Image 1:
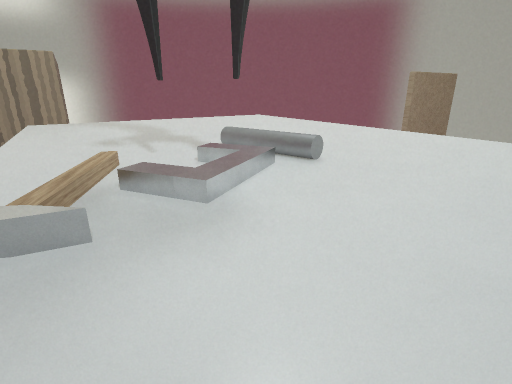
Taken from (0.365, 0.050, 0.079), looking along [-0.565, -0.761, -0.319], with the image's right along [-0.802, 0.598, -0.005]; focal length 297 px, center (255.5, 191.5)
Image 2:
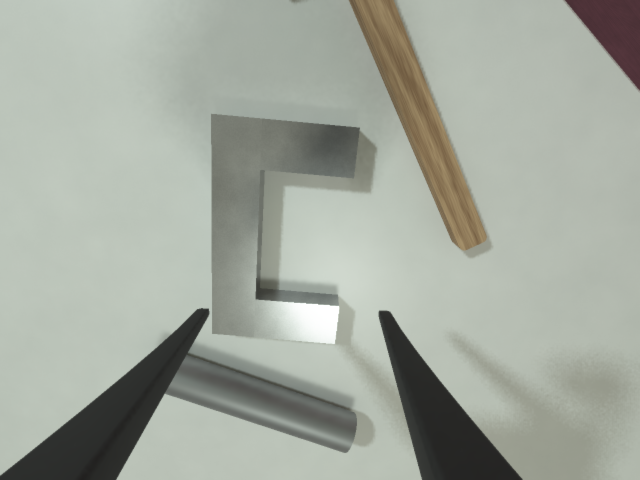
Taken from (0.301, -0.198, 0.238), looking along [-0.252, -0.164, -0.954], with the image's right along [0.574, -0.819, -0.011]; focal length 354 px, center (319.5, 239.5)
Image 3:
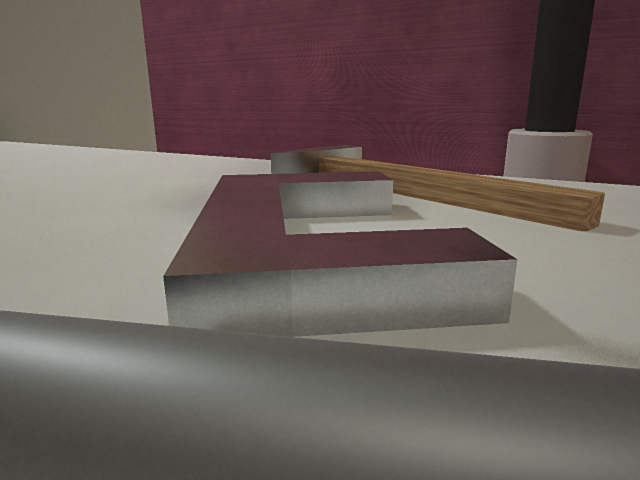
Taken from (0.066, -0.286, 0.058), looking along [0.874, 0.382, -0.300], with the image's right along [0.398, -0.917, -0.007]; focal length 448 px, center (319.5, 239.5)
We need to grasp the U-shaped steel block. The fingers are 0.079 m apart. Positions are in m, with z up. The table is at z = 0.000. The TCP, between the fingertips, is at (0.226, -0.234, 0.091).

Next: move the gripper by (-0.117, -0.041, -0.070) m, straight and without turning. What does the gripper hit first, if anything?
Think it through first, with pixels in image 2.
Path of the gripper's tip: (293, 312) to (260, 406)
Height above the table: 0.091 m to 0.021 m
After 0.125 m, a finger hits the solid steel rod at (202, 398).
Answer: The solid steel rod

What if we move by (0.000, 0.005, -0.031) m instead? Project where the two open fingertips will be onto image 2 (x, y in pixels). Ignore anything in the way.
(219, 279) and (363, 280)

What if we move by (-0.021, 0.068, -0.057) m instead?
(122, 232) and (252, 233)

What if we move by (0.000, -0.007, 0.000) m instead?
(221, 319) and (390, 321)
